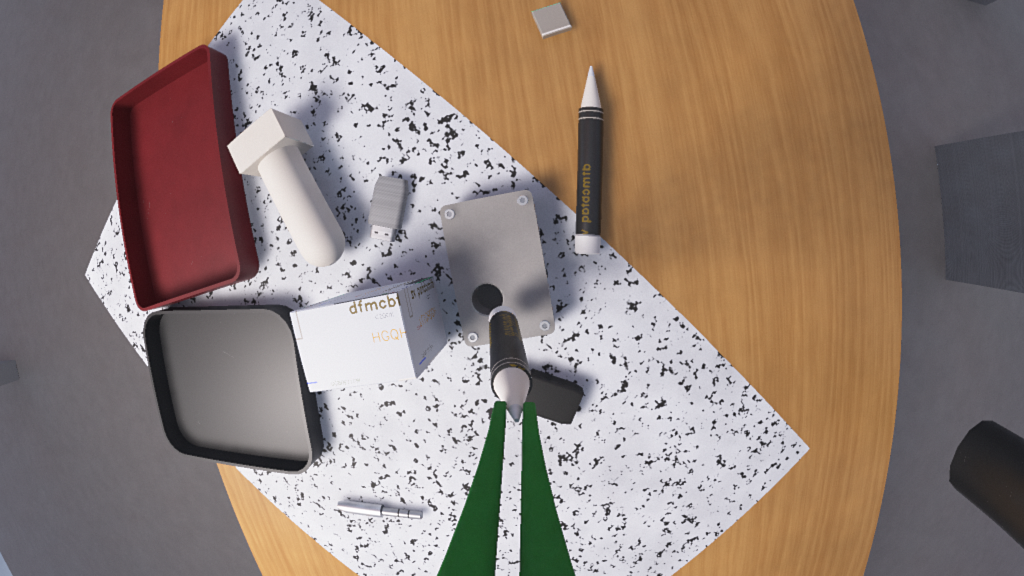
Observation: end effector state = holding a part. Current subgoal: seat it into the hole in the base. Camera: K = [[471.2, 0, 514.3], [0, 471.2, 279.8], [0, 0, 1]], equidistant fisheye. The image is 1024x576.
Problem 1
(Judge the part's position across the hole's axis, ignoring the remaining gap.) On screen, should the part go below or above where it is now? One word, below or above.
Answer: above
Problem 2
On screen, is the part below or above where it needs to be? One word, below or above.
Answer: below
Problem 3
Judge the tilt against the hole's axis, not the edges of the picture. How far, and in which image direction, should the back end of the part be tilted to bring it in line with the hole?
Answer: 7° to the left
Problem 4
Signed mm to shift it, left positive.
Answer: 10.1 mm
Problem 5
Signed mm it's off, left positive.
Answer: -10.1 mm
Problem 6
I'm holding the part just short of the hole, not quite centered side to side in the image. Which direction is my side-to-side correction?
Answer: Leftward.
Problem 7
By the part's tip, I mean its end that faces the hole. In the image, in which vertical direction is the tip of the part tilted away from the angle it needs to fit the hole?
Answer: Up
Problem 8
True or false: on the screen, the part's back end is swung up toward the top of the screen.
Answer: False
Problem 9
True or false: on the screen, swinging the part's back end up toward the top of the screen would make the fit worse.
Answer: False
